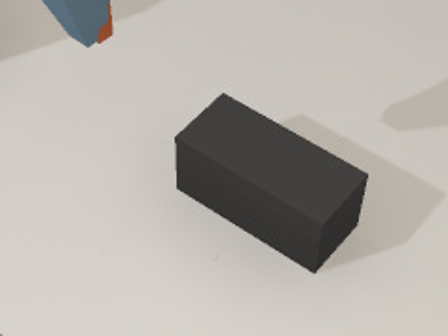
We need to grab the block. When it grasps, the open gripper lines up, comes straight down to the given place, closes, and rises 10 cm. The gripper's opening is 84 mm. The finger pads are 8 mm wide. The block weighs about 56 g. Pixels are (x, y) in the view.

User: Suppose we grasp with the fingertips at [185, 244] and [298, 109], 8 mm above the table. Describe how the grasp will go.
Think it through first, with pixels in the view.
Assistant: Way in: clear.
The fingers overlap it by 23 mm from their tips.
Width at the pads: 30 mm
Once gripped, the pads press on it about 5° from head-on.
Weight: about 56 g
Center of mass: [267, 181], 13 mm horizontally from the middle of where it's gripped
The pads can hold that.
Answer: It's held firmly, and lifts cleanly.
